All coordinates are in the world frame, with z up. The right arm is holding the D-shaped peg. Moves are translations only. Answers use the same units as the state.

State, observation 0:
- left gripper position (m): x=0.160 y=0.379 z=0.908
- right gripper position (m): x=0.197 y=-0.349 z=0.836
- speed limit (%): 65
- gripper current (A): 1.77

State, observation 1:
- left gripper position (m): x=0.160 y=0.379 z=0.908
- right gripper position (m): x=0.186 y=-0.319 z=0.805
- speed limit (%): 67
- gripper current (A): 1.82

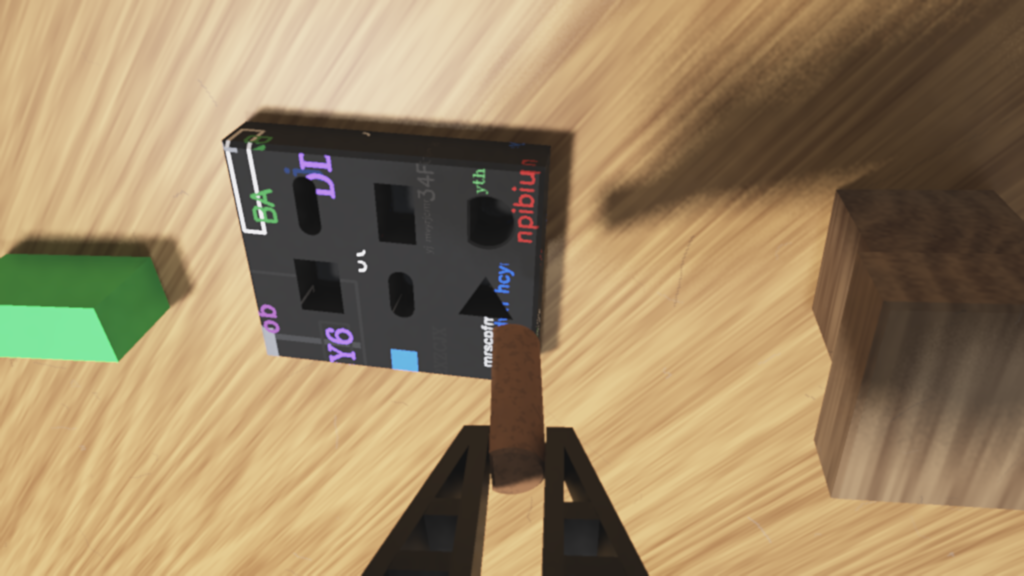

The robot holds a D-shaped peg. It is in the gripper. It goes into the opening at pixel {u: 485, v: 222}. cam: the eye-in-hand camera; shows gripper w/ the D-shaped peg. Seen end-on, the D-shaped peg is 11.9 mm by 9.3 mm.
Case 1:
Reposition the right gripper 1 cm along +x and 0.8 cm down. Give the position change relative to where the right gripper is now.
x=0.010 y=0.000 z=-0.008
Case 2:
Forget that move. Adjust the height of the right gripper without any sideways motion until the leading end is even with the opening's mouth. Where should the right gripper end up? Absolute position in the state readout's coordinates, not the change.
x=0.186 y=-0.319 z=0.779
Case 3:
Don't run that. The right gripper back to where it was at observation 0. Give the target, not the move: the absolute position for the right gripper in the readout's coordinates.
x=0.197 y=-0.349 z=0.836
